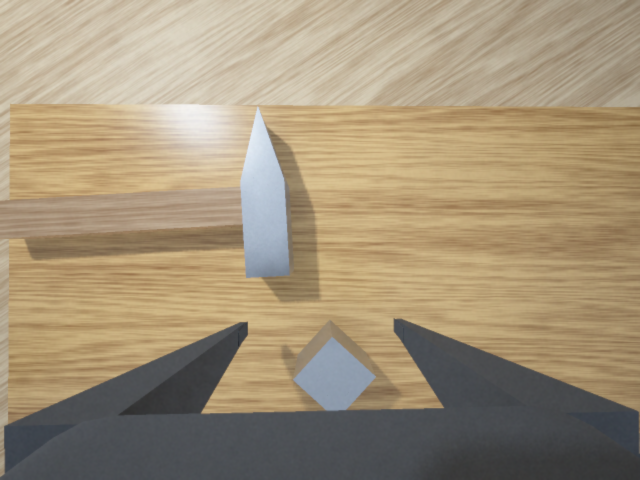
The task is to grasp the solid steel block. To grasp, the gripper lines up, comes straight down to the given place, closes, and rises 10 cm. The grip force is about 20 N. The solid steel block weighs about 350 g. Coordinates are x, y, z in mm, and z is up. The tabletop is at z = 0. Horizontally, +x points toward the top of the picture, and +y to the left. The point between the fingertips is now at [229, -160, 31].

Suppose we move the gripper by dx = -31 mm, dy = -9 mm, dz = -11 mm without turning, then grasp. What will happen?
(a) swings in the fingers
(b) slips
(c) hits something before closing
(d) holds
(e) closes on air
d

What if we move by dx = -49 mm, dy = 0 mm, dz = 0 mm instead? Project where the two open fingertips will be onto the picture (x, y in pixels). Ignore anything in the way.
[248, 406] and [393, 402]

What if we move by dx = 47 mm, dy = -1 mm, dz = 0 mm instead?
[249, 253] and [394, 250]

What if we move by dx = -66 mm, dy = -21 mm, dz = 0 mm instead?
[280, 432] and [426, 429]

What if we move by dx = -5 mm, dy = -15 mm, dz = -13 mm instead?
[275, 329] and [409, 326]
